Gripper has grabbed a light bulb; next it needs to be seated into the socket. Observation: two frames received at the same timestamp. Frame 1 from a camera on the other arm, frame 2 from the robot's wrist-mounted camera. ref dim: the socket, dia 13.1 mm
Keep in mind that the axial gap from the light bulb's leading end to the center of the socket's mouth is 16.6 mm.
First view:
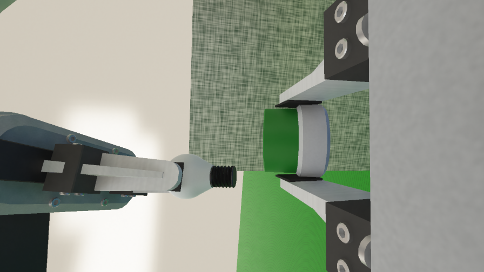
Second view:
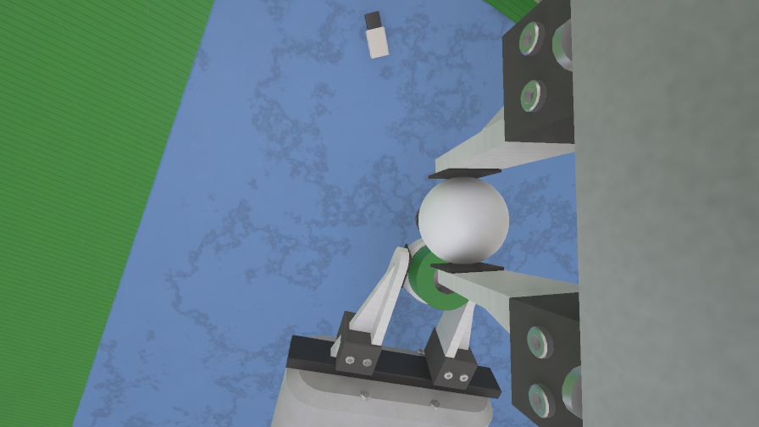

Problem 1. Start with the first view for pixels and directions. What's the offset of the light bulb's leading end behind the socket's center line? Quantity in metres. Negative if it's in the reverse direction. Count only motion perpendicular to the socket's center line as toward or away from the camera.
0.0228

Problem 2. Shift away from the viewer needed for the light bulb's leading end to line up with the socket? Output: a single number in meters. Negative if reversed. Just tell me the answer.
-0.0228

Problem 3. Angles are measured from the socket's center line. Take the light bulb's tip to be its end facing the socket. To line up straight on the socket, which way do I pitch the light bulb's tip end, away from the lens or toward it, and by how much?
Away from the lens, 2°

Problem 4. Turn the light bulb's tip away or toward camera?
away
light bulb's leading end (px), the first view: (234, 176)
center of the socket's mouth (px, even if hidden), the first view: (264, 140)
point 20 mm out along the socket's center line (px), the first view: (219, 140)
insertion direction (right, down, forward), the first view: [0.99, 0.01, -0.14]
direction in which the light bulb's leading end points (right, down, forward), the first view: [0.99, -0.01, -0.16]
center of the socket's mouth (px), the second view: (448, 278)
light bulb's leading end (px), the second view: (431, 218)
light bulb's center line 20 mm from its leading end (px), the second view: (453, 220)
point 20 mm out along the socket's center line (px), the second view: (470, 290)
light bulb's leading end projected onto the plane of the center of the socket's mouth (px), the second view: (416, 217)
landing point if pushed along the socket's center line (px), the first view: (266, 177)
